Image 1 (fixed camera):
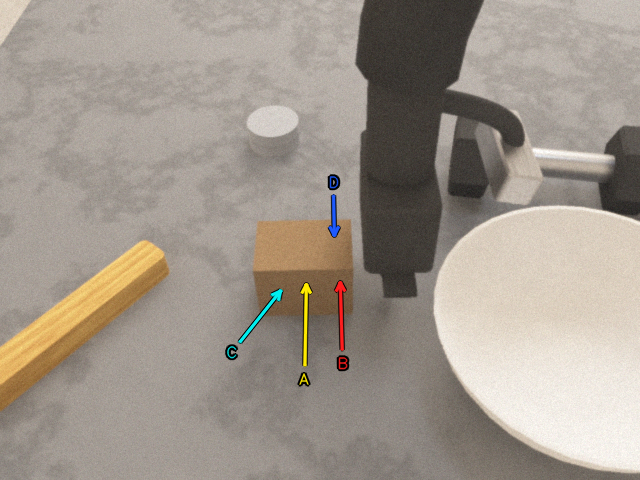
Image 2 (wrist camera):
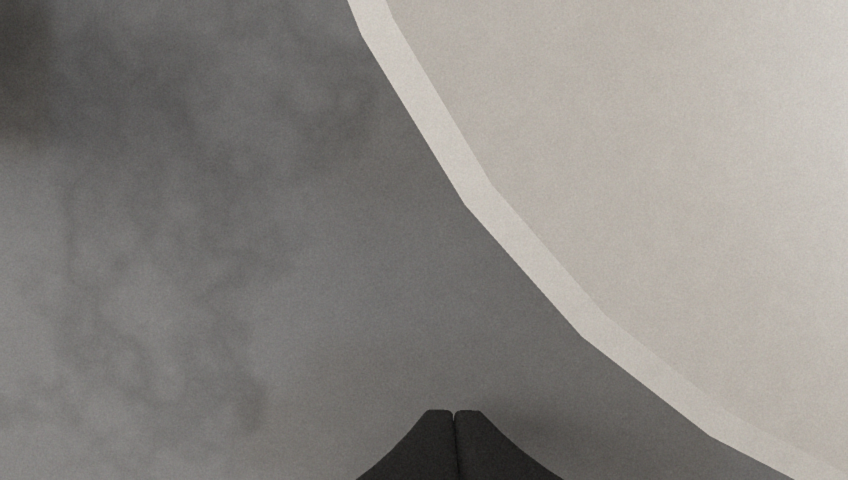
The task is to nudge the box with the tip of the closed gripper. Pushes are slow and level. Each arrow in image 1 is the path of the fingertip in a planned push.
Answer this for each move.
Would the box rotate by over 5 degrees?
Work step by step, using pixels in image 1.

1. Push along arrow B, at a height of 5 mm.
Center of mass: (305, 268)
Path: (342, 349) to (340, 282)
Looking along the push, its line passes 26 mm right of the center of mass.
Pushing on the right turns it counterclockwise.
Answer: Yes
